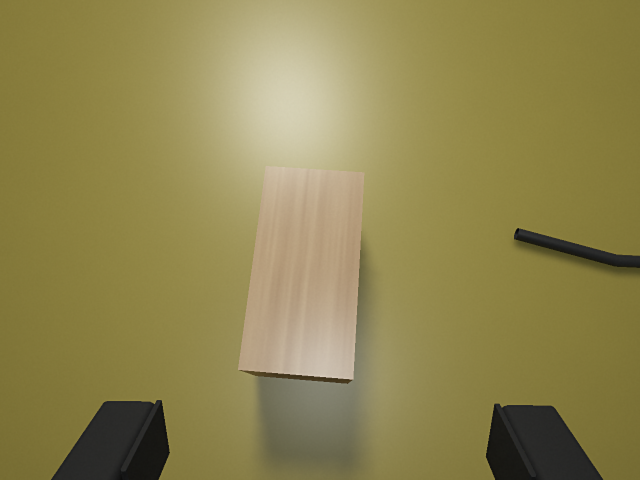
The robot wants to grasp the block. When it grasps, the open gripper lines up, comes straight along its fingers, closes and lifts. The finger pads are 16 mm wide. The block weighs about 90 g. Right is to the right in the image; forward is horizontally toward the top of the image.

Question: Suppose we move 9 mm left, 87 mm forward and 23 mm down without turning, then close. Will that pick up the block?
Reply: No

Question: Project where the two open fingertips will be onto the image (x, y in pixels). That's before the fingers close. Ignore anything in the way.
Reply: (189, 162) and (410, 162)

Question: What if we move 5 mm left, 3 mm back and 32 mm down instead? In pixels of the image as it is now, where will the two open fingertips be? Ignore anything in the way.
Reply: (184, 431) and (440, 433)
